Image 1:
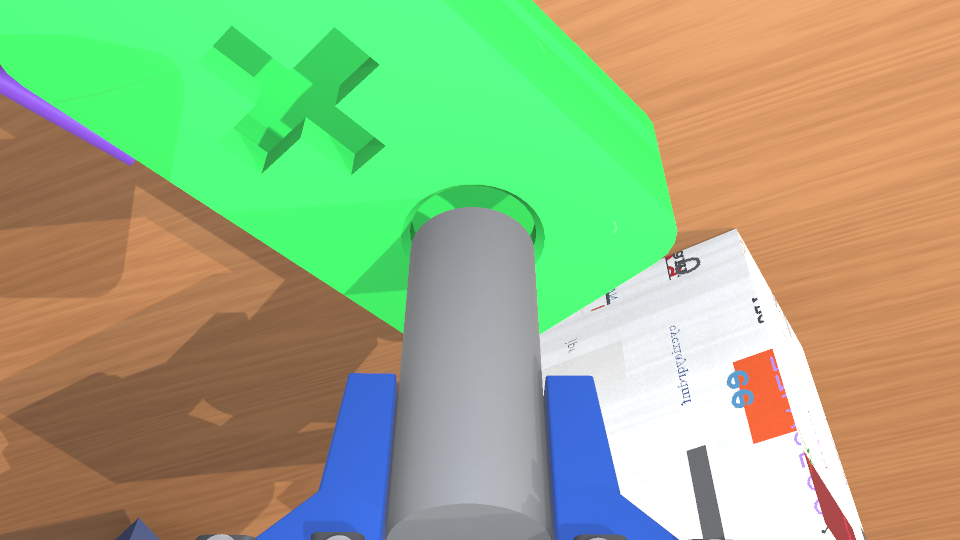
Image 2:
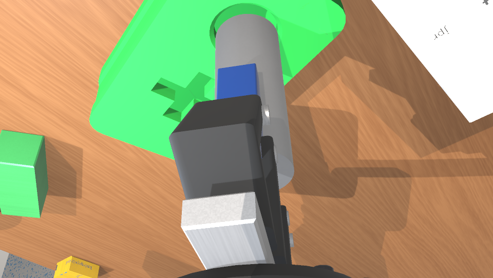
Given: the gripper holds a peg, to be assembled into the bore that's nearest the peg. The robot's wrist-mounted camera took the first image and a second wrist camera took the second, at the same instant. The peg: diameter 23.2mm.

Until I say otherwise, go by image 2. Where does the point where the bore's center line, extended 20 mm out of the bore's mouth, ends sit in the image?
[247, 70]
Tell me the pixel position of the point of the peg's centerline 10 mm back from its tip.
[247, 58]
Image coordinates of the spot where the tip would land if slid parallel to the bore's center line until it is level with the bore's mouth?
[246, 33]
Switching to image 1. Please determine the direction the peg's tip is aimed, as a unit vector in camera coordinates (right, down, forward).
[0.00, -0.70, 0.72]
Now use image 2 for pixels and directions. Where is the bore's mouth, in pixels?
[245, 33]
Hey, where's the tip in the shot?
[246, 40]
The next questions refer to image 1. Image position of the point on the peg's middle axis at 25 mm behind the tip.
[471, 357]
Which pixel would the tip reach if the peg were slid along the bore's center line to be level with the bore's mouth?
[472, 241]
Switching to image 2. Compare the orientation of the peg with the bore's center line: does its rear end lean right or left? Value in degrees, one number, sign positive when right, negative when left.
0
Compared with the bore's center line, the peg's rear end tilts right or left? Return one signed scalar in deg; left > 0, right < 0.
0
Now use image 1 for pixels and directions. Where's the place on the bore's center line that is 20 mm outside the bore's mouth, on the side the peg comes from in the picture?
[471, 318]
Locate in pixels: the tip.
[472, 254]
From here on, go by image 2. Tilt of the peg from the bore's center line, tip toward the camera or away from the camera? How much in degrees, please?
0°
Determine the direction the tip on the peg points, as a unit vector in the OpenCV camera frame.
[-0.03, -0.78, 0.63]
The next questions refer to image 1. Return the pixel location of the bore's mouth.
[473, 240]
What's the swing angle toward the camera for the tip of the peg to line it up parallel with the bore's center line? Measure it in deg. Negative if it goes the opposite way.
0
